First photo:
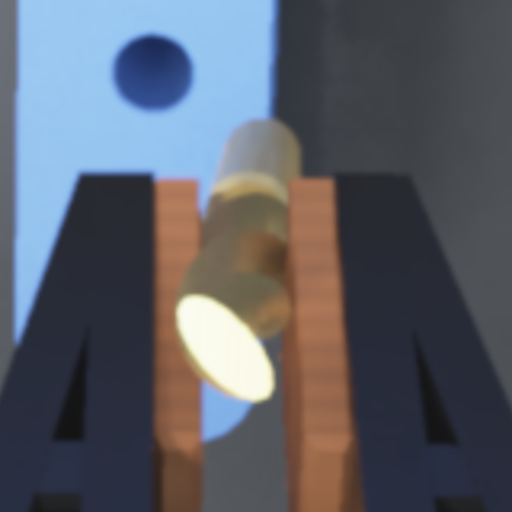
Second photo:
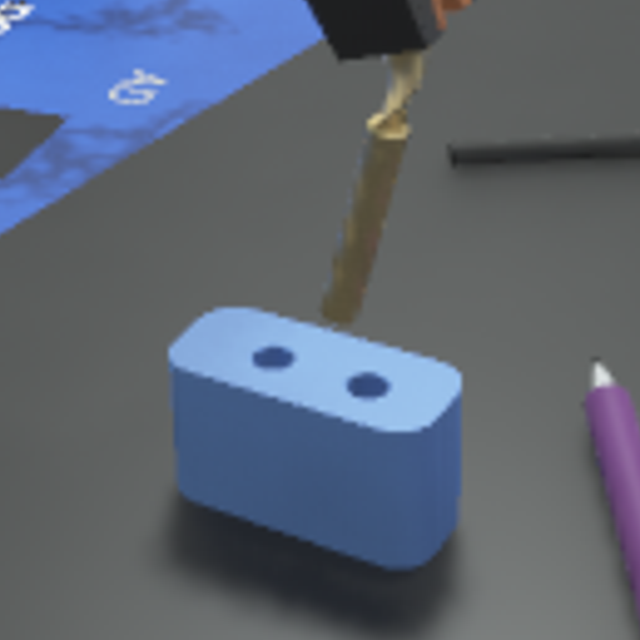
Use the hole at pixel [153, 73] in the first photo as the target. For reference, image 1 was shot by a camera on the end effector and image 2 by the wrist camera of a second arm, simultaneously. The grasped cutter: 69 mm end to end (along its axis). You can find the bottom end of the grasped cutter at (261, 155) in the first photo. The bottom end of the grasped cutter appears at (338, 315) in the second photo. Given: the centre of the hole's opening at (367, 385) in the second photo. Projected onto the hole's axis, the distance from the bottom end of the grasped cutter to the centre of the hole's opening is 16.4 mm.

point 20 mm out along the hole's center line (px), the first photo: (130, 170)
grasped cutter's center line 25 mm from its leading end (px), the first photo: (252, 204)
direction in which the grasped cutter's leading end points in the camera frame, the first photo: [0.06, -0.02, 1.00]
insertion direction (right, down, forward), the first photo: [0.08, -0.26, 0.96]
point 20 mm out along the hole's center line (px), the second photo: (367, 262)
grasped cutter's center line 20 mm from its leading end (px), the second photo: (370, 194)
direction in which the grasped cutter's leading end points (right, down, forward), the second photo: [-0.15, 0.81, 0.57]
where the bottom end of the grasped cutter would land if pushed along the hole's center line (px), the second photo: (340, 417)
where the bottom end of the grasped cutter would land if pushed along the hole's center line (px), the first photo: (269, 76)
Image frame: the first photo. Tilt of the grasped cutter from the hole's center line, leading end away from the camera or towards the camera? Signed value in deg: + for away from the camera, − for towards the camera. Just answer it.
14
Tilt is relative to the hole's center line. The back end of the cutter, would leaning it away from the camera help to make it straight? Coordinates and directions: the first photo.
Yes
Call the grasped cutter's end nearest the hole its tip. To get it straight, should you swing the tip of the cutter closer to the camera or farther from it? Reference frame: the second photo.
closer
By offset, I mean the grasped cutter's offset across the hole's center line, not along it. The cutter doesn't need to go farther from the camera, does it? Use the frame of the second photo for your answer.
Yes, it does.
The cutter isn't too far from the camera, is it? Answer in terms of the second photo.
No, it isn't.
